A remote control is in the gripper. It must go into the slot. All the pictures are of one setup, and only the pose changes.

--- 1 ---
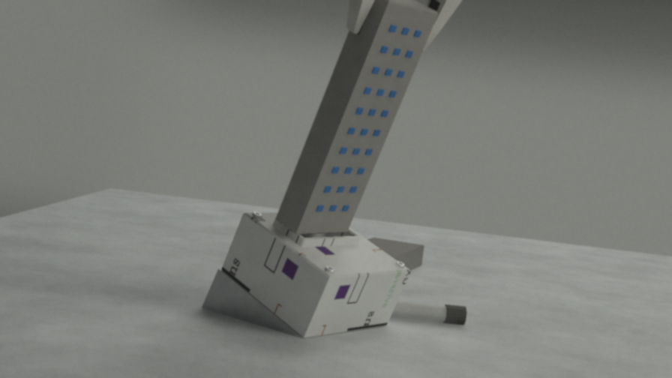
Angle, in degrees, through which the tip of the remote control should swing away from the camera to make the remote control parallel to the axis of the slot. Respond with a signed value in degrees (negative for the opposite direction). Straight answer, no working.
0
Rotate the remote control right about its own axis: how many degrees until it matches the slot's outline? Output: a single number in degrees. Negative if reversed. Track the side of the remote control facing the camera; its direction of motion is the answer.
1
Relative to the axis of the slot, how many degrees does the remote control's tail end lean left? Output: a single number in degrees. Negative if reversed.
1
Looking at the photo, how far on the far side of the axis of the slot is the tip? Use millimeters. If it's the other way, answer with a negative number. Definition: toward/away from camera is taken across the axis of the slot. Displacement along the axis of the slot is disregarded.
-5.4
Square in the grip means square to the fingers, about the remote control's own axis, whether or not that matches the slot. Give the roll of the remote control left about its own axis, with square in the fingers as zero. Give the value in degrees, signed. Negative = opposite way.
-8

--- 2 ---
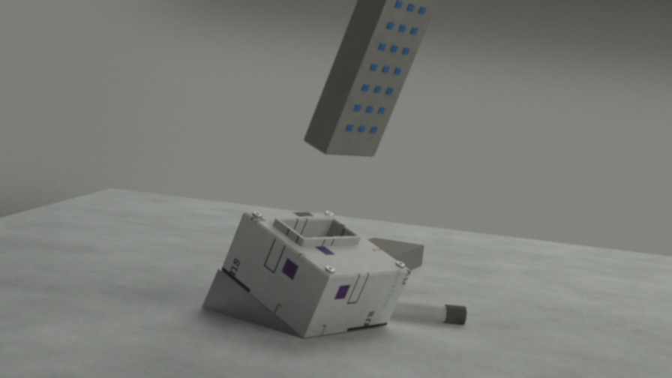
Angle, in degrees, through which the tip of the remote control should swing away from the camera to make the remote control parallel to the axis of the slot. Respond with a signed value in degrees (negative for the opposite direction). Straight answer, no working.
1
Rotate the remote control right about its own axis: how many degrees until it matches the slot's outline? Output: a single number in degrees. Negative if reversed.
-1
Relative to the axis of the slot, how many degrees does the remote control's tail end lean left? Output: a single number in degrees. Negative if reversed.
1
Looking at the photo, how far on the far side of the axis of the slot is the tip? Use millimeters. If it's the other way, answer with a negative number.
-2.5

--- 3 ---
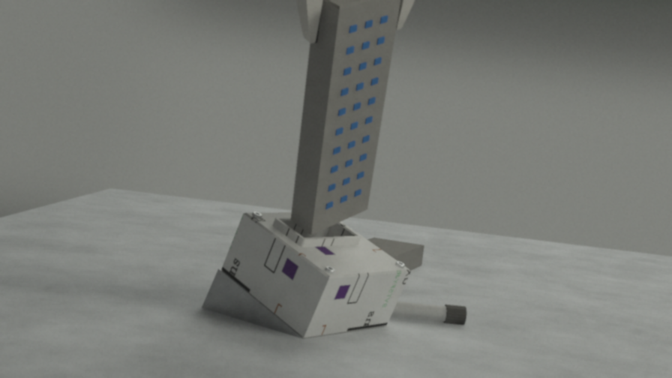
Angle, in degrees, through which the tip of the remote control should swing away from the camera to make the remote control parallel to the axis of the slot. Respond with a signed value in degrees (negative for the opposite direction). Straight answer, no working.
-17
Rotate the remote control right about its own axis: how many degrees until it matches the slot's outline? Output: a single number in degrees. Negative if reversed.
0
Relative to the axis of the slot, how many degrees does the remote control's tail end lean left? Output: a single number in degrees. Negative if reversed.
12
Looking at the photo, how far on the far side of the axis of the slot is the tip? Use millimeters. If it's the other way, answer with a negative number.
1.1
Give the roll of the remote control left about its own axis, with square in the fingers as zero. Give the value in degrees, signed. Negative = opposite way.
-12

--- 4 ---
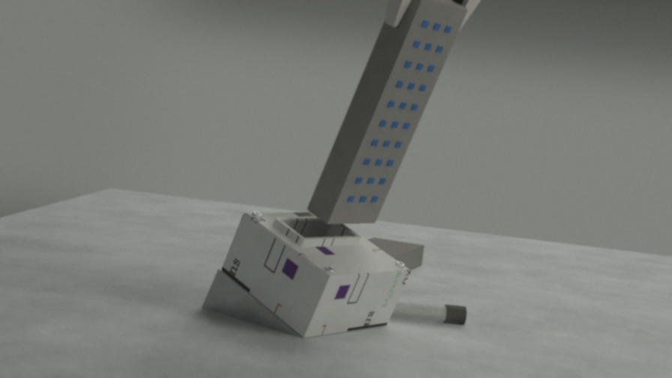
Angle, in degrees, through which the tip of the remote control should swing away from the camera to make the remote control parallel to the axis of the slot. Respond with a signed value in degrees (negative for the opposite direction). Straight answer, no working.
0
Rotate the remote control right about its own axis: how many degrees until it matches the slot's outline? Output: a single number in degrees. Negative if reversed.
0
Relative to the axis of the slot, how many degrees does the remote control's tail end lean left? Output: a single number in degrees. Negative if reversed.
0
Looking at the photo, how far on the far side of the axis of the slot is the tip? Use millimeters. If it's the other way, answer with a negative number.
11.9
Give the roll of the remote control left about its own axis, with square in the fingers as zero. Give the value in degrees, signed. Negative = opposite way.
0

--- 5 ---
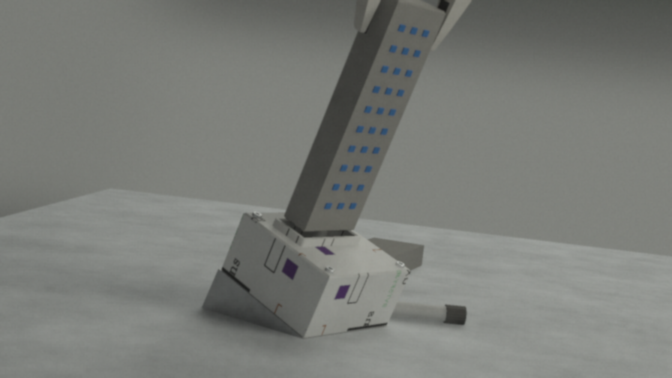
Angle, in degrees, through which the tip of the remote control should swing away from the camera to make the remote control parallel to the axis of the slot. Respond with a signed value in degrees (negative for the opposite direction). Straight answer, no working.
0
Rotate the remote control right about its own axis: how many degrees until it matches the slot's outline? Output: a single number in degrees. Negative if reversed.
0
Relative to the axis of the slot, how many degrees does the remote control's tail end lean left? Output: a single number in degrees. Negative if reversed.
0
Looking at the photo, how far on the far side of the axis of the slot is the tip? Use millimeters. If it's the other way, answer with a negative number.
0.7
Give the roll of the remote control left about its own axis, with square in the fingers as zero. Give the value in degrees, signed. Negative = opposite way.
-11

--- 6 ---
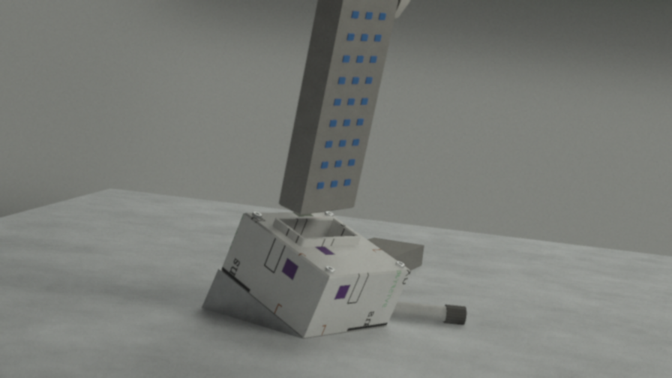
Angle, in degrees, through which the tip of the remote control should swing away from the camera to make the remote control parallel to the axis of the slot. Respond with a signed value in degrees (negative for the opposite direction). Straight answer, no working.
0
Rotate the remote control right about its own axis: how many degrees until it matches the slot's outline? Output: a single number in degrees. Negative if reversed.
1
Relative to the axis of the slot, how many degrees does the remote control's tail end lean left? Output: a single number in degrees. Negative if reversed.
11
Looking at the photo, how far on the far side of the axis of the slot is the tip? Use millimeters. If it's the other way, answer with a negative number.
-6.6

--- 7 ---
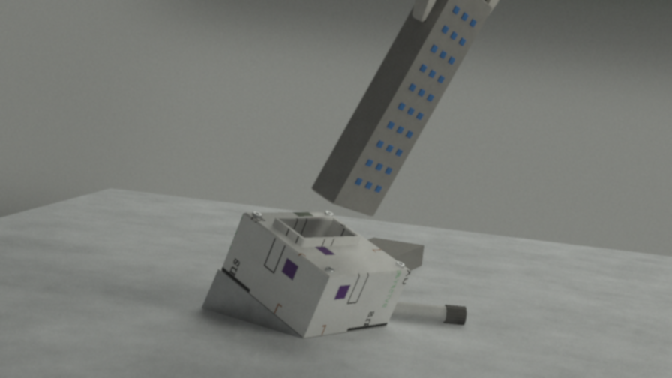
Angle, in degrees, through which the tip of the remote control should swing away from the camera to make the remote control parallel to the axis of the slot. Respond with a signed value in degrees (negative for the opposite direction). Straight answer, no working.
10
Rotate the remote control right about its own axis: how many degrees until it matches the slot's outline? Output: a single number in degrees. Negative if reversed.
-2
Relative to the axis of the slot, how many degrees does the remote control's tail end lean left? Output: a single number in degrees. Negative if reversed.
-7
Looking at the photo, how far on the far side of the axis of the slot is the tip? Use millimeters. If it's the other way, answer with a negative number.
-4.7
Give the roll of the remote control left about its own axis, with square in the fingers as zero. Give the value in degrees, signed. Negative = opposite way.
0

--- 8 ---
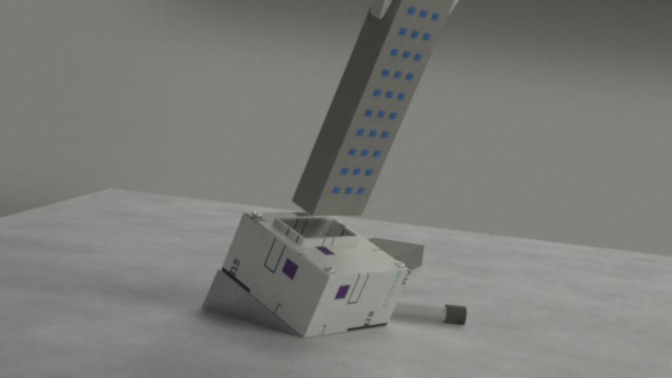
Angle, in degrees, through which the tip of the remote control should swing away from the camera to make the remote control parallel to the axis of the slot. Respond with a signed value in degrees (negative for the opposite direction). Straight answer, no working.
0
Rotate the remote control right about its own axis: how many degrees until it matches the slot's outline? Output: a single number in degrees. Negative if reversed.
0
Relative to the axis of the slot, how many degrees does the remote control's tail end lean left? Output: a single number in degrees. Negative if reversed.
0
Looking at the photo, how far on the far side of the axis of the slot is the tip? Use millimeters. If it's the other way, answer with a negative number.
0.0
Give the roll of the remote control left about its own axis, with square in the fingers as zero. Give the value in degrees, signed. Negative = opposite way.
0
